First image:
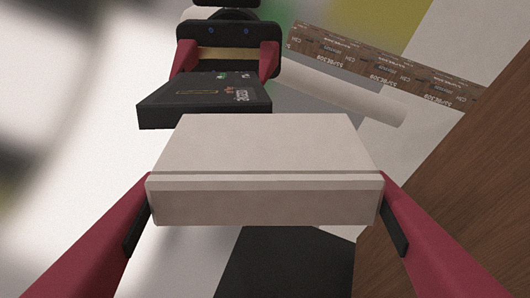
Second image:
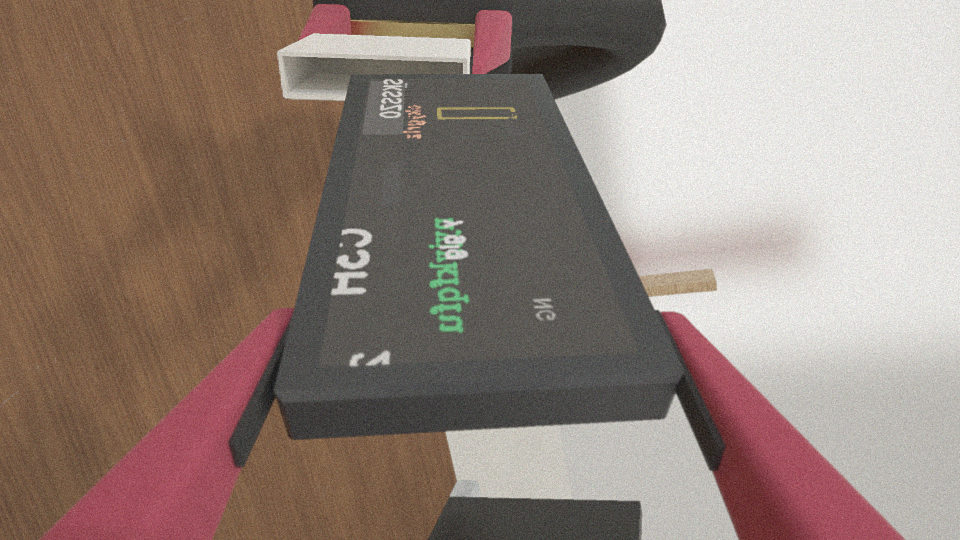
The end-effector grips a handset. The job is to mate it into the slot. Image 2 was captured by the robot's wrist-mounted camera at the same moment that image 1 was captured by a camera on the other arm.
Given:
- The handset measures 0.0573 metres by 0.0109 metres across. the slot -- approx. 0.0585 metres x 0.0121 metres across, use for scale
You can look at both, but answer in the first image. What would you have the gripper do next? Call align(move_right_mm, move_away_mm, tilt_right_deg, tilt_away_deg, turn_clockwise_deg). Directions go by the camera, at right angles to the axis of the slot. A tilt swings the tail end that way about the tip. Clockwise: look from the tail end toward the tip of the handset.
align(24.5, -5.6, 3, -11, 1)
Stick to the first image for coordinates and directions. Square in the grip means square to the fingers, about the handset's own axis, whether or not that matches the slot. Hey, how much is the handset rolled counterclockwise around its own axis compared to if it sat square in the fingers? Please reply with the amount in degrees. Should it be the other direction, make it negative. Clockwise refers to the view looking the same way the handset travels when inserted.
-1
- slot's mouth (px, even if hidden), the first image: [264, 131]
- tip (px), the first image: [205, 116]
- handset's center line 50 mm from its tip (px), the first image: [212, 95]
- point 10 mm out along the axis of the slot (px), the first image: [264, 120]
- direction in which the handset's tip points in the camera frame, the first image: [0.10, 0.35, -0.93]
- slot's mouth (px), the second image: [373, 78]
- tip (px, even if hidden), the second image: [448, 90]
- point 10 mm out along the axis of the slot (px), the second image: [368, 84]
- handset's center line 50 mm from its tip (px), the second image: [457, 170]
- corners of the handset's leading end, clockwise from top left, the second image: [355, 76], [537, 76], [535, 103], [358, 104]
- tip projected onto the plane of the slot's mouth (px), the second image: [450, 81]
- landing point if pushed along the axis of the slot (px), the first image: [199, 131]
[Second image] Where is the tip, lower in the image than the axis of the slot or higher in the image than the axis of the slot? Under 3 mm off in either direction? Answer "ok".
ok
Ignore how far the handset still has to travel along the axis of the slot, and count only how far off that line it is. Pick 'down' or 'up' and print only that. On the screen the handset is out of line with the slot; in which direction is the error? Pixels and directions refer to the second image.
down
